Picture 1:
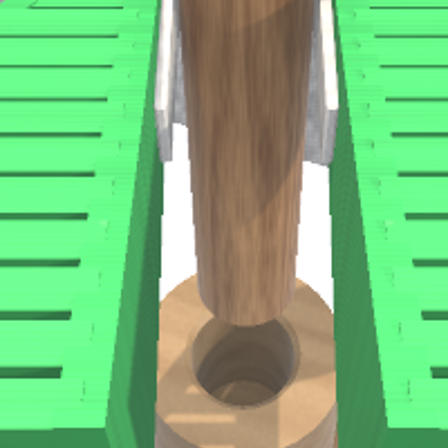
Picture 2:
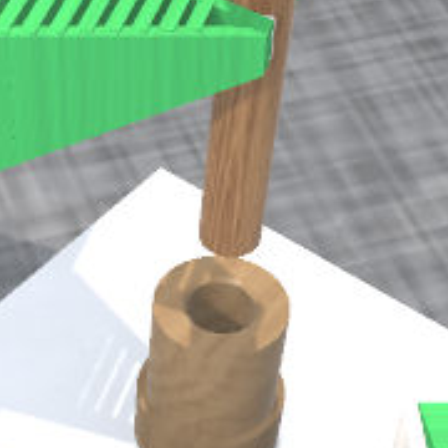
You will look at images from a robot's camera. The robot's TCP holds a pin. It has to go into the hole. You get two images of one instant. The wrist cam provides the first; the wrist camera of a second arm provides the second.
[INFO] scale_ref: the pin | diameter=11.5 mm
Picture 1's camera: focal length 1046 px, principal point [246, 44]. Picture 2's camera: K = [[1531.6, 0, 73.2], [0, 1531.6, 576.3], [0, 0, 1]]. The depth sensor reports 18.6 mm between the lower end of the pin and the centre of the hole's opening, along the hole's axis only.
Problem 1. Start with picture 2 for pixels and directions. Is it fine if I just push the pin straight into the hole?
Yes. It's lined up and straight, so guide it straight in.
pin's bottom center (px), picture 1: [246, 280]
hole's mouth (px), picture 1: [242, 352]
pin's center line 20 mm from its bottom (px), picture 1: [246, 182]
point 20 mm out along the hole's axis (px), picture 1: [242, 275]
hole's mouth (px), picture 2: [221, 304]
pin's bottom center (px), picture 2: [229, 235]
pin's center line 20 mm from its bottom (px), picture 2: [240, 148]
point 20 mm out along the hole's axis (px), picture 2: [230, 227]
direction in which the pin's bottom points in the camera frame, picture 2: [-0.01, 0.56, 0.83]
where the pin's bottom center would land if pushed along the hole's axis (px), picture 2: [220, 306]
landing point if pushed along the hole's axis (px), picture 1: [246, 352]
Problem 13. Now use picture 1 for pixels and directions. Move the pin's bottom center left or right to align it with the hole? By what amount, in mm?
0 mm
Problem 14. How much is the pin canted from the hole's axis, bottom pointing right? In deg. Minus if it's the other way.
0
